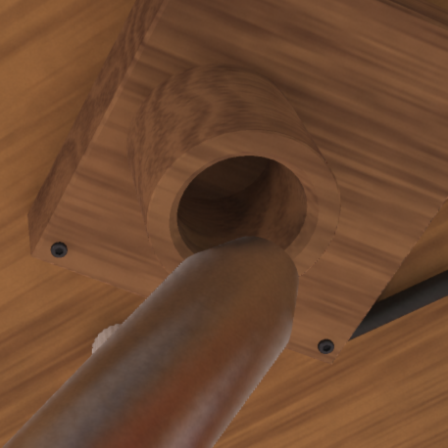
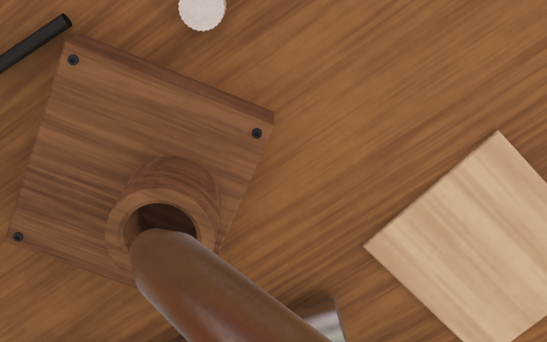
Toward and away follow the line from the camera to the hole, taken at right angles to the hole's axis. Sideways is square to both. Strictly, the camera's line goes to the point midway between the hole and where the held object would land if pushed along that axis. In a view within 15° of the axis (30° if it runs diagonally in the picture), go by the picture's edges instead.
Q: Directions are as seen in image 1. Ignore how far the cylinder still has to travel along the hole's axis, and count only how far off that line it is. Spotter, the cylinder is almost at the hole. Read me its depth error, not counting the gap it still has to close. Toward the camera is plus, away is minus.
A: -3.3 mm
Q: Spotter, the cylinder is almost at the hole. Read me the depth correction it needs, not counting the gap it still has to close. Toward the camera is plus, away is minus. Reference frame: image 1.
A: +3.3 mm
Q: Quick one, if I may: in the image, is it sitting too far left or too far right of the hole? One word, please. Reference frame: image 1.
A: left
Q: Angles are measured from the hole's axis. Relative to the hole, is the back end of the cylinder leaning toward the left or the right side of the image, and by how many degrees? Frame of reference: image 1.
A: Toward the left side, 31 degrees
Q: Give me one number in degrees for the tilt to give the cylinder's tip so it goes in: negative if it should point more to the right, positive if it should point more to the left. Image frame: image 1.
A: +31°
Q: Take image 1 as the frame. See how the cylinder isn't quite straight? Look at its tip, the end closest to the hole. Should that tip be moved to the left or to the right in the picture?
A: Left
